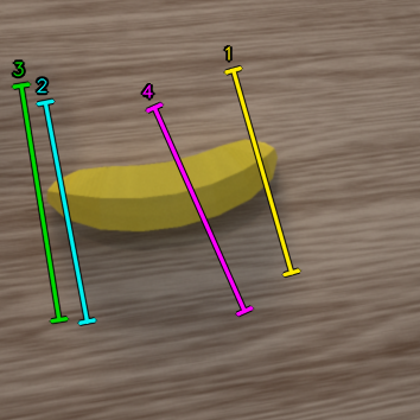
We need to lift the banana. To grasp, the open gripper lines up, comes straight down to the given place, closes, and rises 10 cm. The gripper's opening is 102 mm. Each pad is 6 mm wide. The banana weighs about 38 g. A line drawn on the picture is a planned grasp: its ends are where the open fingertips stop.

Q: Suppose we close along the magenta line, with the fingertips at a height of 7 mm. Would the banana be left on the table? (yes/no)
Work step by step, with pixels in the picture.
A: Open fingertips: (154, 107) and (244, 311)
Way in: clear.
The fingers overlap it by 18 mm from their tips.
Width at the pads: 28 mm
Once gripped, the pads press on it head-on.
Weight: about 38 g
Center of mass: (170, 188), 9 mm horizontally from the middle of where it's gripped
The pads can hold that.
Answer: no
